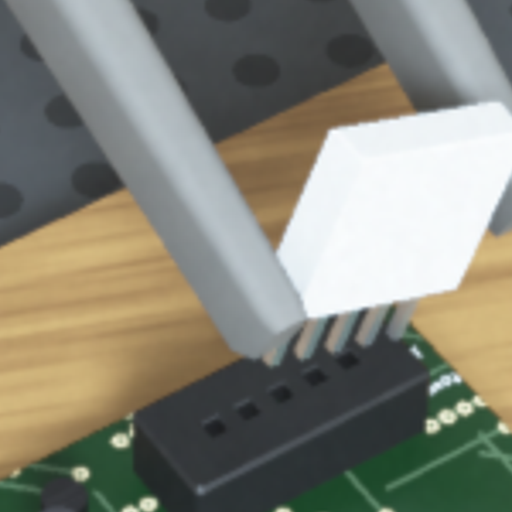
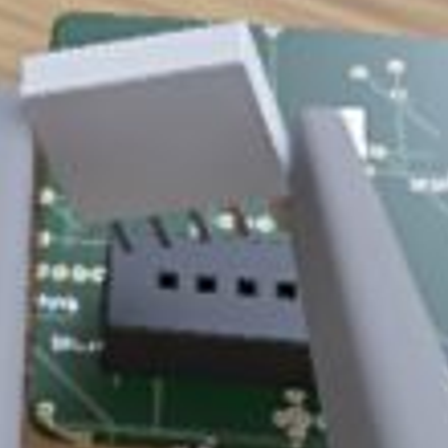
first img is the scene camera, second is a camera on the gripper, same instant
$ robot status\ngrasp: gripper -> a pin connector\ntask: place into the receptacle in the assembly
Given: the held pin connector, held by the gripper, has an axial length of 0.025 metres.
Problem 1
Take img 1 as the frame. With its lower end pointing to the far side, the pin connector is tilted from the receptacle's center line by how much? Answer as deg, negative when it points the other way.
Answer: -11.6
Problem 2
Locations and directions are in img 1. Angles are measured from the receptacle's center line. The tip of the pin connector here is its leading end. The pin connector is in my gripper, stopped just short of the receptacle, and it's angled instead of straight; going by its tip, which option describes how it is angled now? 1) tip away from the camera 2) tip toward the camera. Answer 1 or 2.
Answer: 2
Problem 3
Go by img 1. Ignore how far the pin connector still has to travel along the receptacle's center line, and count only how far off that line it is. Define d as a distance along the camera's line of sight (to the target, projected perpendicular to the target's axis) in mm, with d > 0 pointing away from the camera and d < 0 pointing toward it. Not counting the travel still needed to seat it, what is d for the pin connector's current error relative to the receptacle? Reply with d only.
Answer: 1.2
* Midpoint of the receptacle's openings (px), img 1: (281, 391)
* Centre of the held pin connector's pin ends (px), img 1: (332, 348)
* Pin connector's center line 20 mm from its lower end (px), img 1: (413, 171)
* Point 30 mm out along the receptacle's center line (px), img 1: (288, 157)
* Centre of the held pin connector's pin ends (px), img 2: (206, 237)
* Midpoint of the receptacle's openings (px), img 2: (246, 287)
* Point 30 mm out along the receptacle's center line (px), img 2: (297, 74)
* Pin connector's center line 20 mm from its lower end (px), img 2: (145, 94)
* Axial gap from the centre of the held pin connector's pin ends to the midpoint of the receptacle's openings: 4.8 mm
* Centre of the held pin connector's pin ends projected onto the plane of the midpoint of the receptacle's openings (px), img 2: (200, 268)
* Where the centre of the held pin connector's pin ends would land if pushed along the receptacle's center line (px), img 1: (331, 383)
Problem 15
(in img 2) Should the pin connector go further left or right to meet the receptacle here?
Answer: right
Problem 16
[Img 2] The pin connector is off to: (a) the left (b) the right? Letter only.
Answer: a
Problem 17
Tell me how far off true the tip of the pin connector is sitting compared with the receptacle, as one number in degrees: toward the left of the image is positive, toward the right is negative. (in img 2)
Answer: -20.9°
